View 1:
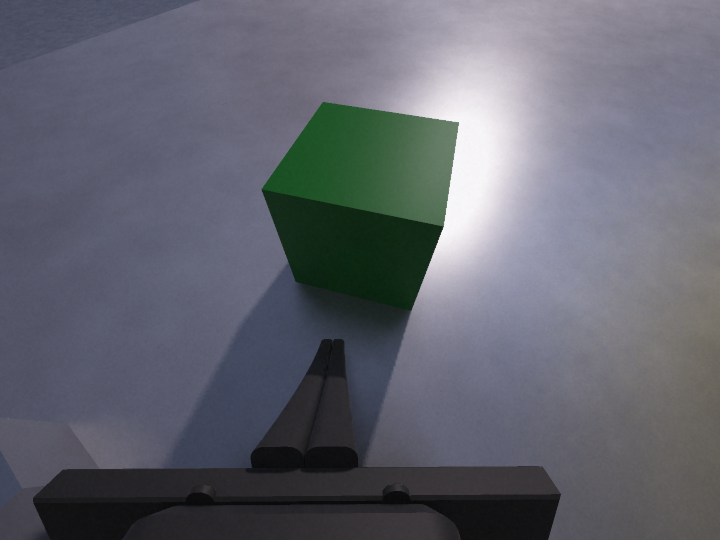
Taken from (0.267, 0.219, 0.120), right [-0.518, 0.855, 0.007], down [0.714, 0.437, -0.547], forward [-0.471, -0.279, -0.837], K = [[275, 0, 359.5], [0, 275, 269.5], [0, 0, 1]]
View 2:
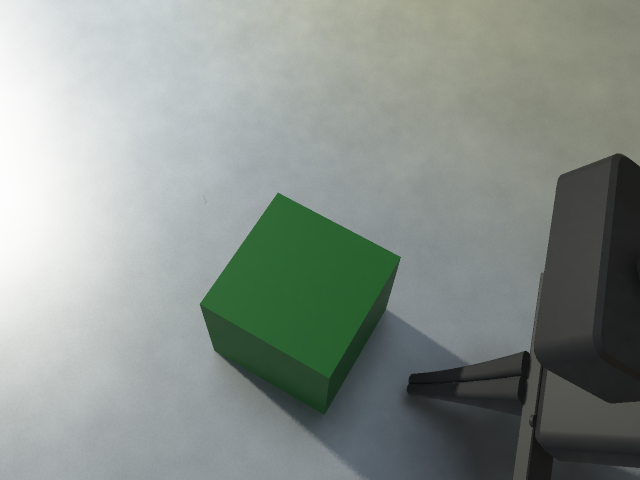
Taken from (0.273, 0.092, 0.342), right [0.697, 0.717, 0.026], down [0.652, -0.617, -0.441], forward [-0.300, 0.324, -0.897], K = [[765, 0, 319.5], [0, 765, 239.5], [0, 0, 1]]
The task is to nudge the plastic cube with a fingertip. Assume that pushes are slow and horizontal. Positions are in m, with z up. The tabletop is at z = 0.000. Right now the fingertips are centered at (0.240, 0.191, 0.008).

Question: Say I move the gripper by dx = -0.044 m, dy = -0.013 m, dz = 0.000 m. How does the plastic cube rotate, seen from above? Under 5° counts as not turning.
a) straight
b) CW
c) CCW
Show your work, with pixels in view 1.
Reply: The push goes from (333, 342) to (361, 256).
In view 1, it goes mostly up.
The center of mass is at (368, 210). Projected to the push's height, it's at (367, 240).
The push's line passes through the center of mass.
Pushing up, through the center of mass, slides it with almost no turn.
Answer: a

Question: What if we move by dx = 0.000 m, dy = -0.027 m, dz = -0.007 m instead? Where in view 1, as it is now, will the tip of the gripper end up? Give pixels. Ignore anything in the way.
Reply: (285, 318)

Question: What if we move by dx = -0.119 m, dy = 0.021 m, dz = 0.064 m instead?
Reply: (532, 68)

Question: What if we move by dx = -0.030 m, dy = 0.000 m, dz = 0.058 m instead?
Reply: (376, 191)
